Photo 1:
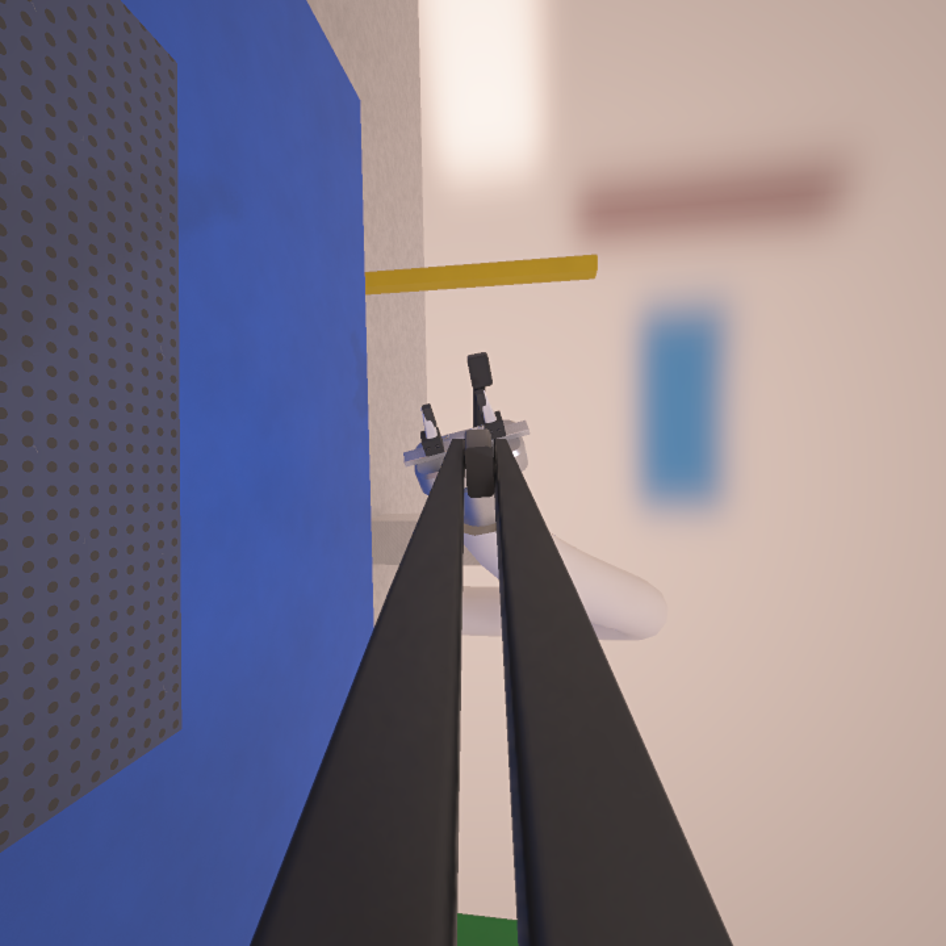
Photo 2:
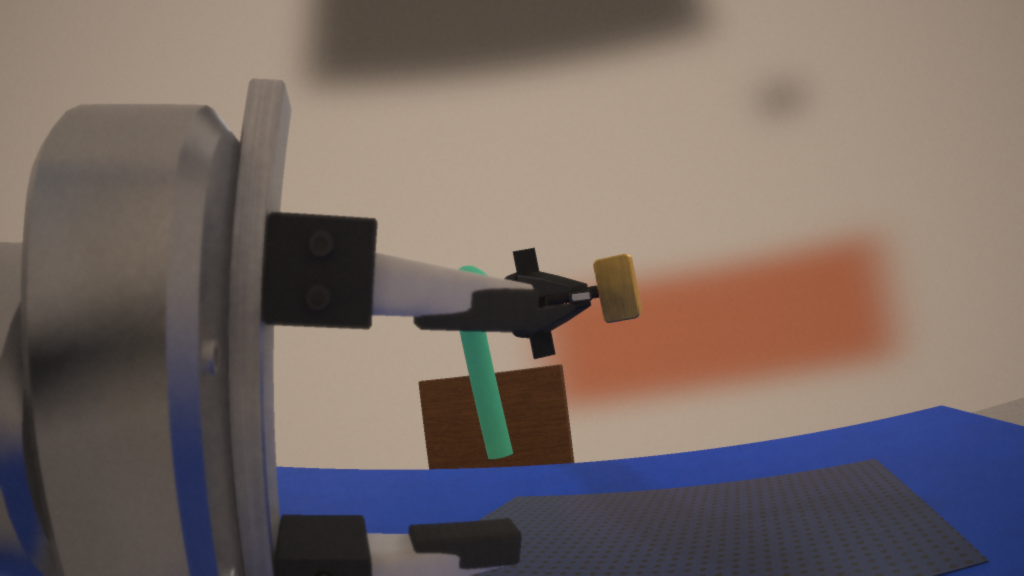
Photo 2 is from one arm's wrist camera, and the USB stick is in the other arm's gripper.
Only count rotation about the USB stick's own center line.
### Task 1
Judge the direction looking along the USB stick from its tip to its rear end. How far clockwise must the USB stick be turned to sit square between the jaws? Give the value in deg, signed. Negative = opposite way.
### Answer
-4
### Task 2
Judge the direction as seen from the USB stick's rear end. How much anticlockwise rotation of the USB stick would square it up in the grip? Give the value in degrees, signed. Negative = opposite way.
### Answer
-4
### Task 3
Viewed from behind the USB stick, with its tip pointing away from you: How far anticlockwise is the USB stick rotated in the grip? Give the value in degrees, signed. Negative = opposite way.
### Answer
4
